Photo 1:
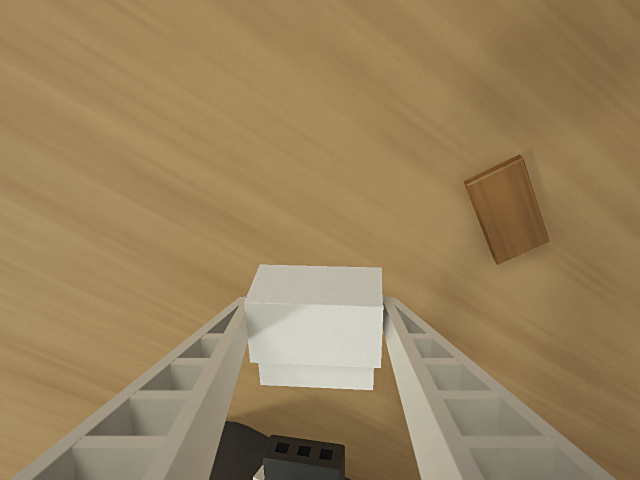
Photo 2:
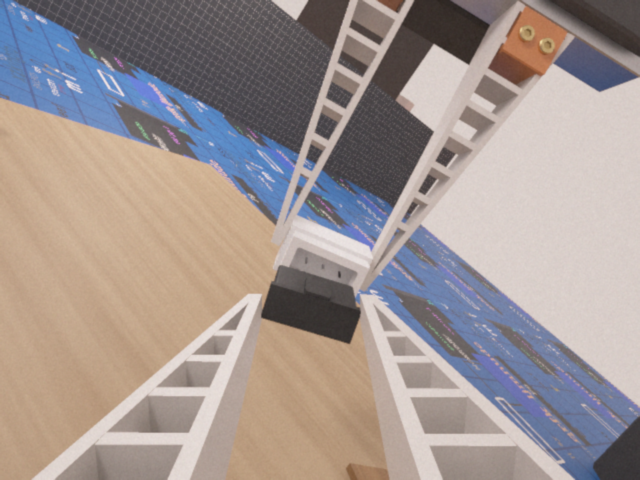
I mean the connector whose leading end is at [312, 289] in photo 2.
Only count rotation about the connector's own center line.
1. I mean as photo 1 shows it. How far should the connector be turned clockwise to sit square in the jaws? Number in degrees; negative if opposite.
+17

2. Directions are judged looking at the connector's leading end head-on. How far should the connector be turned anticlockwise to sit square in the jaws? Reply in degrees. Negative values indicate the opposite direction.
-17

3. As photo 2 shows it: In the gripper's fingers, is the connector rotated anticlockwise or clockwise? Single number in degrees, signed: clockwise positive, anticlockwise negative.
+17

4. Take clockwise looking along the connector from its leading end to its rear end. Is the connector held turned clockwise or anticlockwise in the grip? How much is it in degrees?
17 degrees anticlockwise
